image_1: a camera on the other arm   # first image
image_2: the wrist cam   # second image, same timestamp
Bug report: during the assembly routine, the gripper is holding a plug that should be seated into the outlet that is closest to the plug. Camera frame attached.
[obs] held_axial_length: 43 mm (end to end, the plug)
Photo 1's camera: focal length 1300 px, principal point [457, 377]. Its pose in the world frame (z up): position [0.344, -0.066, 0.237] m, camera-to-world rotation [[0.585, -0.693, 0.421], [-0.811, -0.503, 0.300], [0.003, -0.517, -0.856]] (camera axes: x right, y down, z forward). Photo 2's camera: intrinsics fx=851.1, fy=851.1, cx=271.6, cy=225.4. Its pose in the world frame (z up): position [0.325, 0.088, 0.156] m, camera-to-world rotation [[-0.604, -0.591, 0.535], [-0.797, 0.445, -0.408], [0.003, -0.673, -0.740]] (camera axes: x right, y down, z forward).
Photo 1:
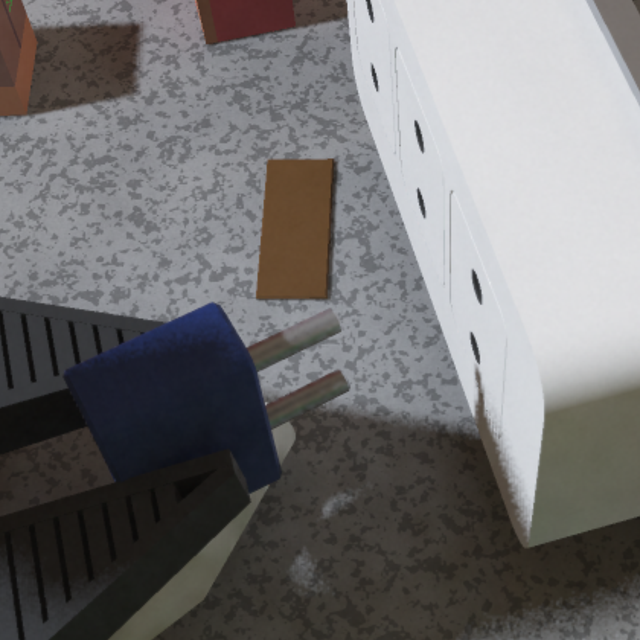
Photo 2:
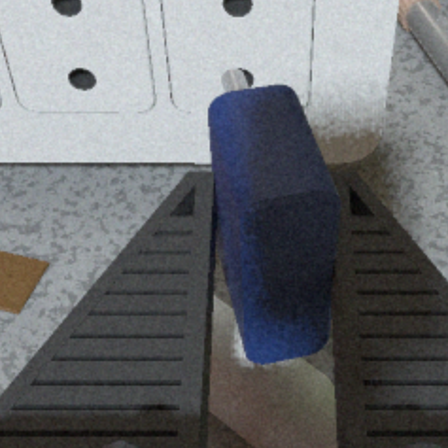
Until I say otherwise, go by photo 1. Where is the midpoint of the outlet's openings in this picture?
[475, 318]
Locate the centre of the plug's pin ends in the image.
[341, 350]
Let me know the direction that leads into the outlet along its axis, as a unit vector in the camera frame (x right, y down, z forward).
[0.96, -0.25, 0.15]
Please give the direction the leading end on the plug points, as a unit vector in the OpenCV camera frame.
[0.86, -0.44, 0.27]
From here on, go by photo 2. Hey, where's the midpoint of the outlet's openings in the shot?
[238, 43]
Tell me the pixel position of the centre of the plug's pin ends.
[233, 116]
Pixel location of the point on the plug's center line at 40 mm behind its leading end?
[285, 275]
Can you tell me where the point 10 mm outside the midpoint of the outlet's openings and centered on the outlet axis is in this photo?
[237, 72]
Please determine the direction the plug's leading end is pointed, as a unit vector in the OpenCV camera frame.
[-0.24, -0.72, 0.65]
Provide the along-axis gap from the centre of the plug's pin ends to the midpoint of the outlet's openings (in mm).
23.8 mm
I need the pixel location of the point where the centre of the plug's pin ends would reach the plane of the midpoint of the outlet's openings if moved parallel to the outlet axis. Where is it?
[237, 42]
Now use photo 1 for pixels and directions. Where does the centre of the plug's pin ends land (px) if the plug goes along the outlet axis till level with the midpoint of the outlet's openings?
[475, 316]
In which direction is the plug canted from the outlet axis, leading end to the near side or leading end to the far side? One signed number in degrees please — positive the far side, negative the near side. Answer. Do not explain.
7
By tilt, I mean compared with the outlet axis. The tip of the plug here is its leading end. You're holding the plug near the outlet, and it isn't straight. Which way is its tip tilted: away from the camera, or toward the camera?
away
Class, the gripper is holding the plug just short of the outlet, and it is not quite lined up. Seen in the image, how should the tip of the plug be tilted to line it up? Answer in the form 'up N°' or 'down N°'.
down 12°
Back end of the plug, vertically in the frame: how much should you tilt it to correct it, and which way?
12°, up
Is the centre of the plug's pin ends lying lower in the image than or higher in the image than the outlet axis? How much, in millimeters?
higher, 0.4 mm
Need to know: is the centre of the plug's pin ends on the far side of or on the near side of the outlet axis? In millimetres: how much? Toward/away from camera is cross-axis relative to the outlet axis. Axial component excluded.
0.0 mm
